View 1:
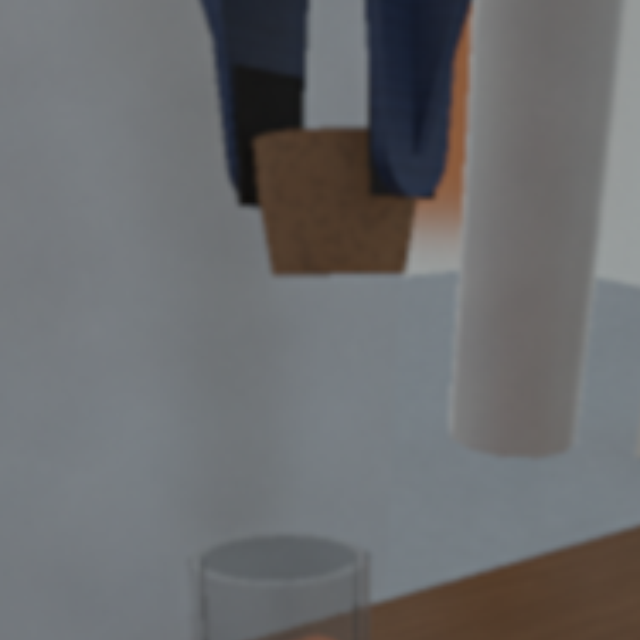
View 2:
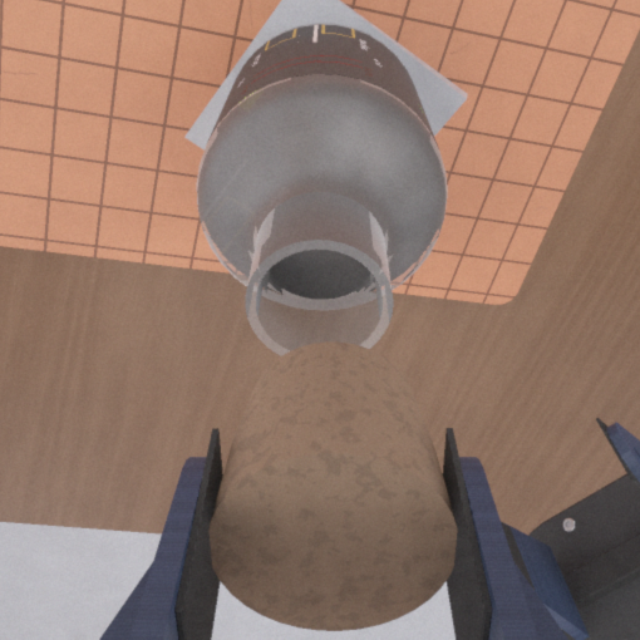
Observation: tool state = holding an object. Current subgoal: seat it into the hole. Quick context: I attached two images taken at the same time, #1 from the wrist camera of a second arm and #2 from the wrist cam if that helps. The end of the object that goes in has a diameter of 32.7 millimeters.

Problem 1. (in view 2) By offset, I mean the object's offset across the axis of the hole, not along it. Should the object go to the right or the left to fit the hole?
It should go to the left.
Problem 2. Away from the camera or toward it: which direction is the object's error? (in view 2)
Toward the camera.
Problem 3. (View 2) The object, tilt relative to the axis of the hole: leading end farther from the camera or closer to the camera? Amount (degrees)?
0.0 degrees
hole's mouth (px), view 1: (278, 556)
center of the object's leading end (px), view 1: (338, 274)
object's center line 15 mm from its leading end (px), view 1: (337, 202)
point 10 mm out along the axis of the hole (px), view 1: (277, 511)
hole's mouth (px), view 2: (319, 305)
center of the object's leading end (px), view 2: (332, 409)
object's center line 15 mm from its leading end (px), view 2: (332, 476)
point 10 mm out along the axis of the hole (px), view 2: (318, 327)
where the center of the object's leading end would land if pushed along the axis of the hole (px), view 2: (331, 245)
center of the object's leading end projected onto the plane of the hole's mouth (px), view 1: (342, 540)
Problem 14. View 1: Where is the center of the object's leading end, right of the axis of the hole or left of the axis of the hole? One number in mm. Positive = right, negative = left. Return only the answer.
14
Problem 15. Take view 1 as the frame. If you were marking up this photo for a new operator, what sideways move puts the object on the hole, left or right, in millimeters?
Left, 14 mm
